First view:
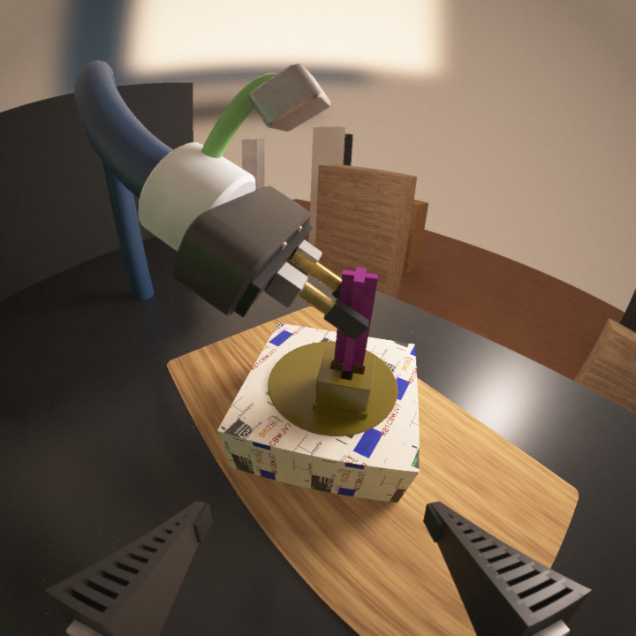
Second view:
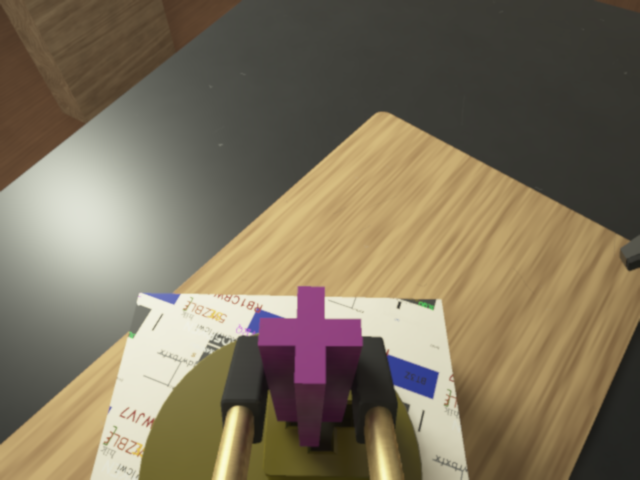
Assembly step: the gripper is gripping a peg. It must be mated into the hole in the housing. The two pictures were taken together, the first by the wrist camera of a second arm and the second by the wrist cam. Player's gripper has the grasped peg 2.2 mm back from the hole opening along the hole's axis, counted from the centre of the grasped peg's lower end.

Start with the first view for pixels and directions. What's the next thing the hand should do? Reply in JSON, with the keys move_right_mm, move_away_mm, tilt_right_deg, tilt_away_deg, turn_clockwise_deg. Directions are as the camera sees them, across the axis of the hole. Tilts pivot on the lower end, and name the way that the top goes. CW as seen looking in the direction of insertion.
{"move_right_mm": -0.3, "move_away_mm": -4.6, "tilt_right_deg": 0, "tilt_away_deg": 0, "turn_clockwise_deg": 1}
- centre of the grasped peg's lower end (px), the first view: (348,361)
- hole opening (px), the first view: (347,367)
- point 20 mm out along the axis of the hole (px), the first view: (350,346)
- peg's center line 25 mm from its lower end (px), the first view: (352,334)
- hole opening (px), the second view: (322,414)
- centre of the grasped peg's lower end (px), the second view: (309,412)
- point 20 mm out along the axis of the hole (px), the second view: (324,399)
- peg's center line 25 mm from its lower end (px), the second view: (309,391)
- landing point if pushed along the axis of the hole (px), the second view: (309,413)
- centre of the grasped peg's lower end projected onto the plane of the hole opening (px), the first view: (348,363)
